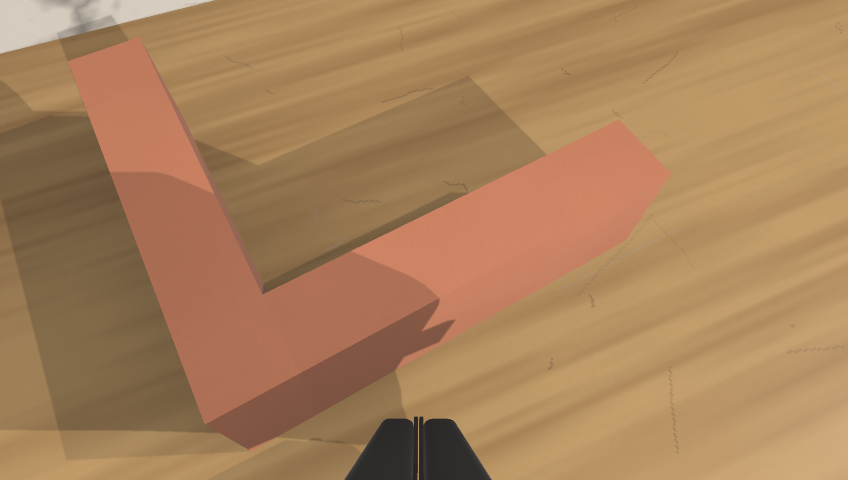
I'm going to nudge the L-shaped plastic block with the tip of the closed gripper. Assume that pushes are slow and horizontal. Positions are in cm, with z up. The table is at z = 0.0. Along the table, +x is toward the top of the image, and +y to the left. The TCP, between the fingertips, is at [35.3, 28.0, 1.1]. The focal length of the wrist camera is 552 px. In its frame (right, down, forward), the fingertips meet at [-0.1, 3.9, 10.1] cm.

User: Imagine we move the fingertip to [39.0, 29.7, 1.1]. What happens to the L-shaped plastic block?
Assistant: It slides along with almost no turn.
